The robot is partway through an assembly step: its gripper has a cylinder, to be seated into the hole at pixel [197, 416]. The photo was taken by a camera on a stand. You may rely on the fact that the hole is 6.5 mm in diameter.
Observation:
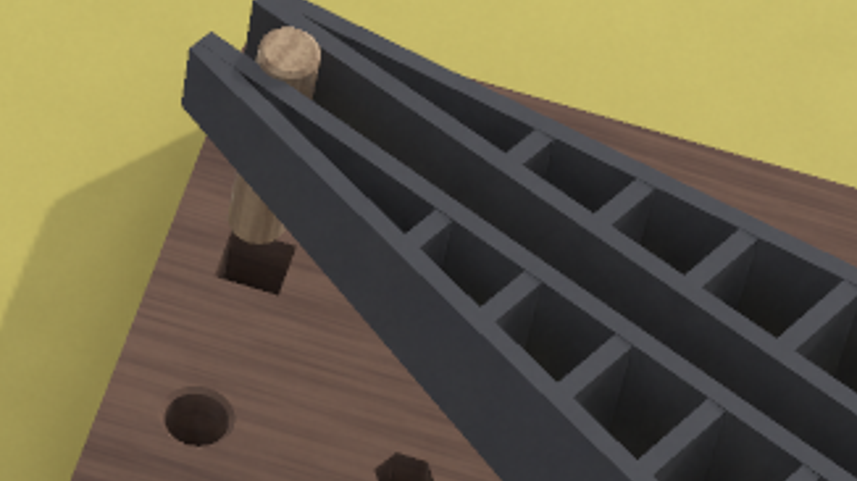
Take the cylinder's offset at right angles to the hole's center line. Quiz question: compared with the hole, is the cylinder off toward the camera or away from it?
Away from it
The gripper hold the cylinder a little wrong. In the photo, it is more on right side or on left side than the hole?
Right side
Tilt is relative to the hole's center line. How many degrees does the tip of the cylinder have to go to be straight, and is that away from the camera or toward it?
5°, toward the camera
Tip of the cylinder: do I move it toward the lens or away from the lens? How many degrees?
Toward the lens, 5°
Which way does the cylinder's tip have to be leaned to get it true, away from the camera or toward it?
Toward
